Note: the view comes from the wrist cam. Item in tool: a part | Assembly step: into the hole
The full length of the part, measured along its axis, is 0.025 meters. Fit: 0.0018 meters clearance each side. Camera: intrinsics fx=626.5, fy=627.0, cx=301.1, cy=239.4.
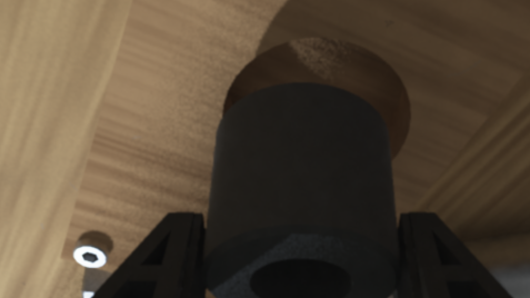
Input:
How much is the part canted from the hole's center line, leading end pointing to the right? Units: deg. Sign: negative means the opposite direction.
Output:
0.7
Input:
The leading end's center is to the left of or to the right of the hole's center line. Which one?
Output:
Left
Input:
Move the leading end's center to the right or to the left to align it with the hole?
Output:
Right
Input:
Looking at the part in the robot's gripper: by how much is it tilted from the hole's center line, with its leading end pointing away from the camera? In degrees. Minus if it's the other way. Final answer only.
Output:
-10.8
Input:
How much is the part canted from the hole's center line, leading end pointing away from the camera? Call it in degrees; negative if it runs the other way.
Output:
-10.8
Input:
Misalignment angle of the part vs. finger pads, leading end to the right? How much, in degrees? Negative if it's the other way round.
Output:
0.4
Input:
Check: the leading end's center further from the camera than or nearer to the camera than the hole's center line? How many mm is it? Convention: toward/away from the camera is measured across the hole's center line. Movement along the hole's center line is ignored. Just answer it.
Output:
0 mm
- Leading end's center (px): (302, 146)
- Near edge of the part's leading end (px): (300, 82)
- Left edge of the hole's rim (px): (223, 125)
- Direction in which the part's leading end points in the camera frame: [0.01, -0.84, 0.54]
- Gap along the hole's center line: 6 mm
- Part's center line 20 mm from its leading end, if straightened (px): (302, 238)
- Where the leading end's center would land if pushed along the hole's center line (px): (302, 122)
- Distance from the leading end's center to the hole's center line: 2 mm
